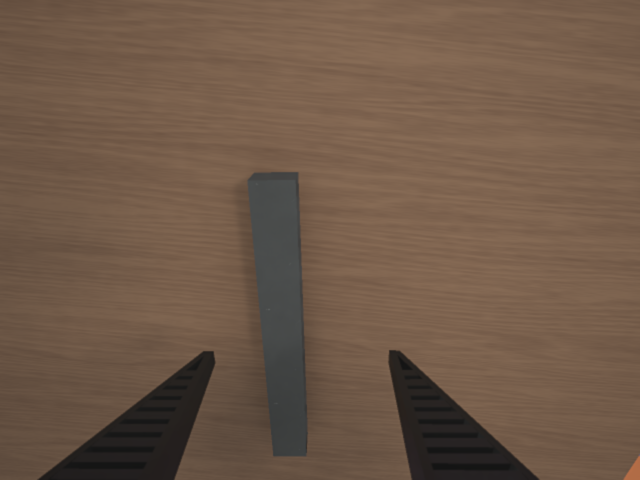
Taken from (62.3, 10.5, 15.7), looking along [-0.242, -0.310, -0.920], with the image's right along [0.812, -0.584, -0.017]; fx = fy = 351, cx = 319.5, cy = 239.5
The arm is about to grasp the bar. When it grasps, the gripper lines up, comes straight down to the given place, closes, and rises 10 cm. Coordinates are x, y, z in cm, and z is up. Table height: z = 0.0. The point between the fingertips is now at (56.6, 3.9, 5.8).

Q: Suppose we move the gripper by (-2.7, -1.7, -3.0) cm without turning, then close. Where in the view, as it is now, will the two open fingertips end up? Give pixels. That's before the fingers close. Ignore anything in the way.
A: (215, 360) and (348, 360)

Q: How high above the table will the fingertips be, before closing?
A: 2.8 cm

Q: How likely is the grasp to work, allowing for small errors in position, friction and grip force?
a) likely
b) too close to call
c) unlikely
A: c
